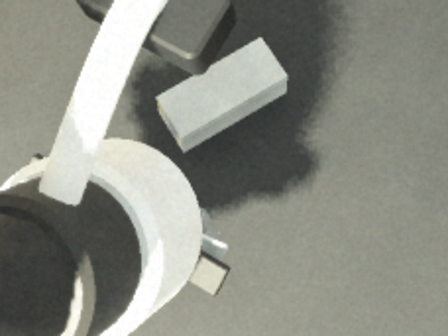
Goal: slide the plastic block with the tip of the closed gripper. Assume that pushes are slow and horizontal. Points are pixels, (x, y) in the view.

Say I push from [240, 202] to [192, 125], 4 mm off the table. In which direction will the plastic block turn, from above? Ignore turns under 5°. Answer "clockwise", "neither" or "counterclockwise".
clockwise
